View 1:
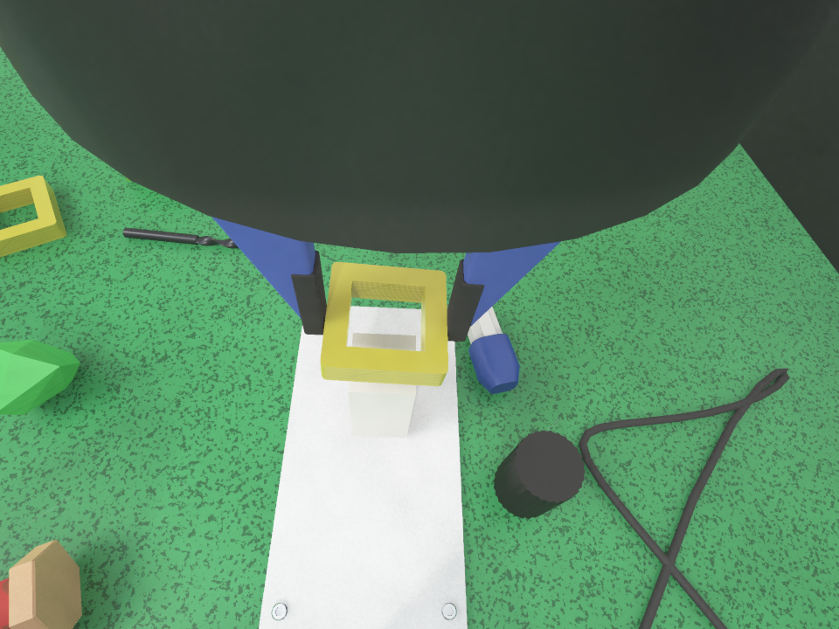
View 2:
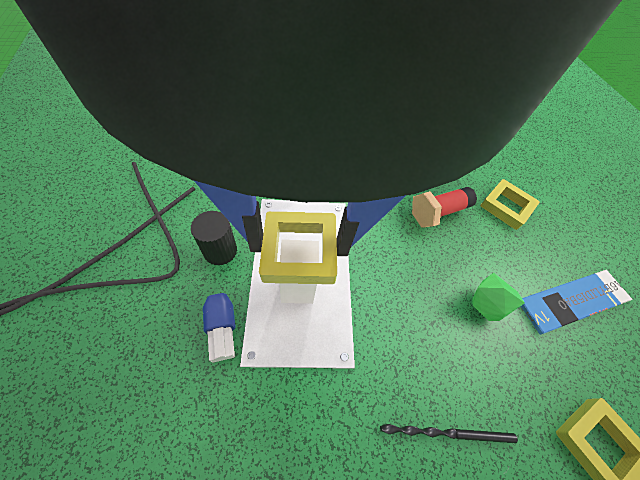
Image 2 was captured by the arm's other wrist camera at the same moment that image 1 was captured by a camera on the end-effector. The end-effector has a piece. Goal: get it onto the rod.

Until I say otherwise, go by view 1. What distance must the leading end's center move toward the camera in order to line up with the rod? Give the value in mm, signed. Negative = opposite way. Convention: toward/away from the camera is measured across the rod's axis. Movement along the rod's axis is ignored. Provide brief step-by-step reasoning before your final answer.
View 1: leading end at [385, 330], rod at [383, 362]
View 2: leading end at [300, 251], rod at [299, 256]
Let g be the gap along the axis, d the offset away from view 1's camera, and s the offset to the right in view 1
s ≈ 0.0 mm
In view 1 it looks 8.9 mm out along the axis: 0.43 g + 0.9 d = 8.9
In view 2 it looks 2.4 mm out along the axis: 0.47 g - 0.88 d - 0.01 s = 2.4
Solving: g = 12.5 mm, d = 3.9 mm
So: 3.9
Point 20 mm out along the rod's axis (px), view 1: [385, 329]
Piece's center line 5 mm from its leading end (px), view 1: [386, 321]
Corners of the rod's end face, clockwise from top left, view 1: [352, 332], [416, 335], [415, 394], [348, 392]
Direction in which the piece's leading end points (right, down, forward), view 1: [-0.13, 0.51, 0.85]
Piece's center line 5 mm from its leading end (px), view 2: [299, 245]
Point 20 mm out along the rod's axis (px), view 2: [300, 235]
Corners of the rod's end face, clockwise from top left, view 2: [281, 239], [318, 241], [318, 275], [278, 273]
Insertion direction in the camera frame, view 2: [-0.09, 0.52, 0.85]
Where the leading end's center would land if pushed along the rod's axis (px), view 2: [299, 263]
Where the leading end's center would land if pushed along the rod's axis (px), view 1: [384, 350]
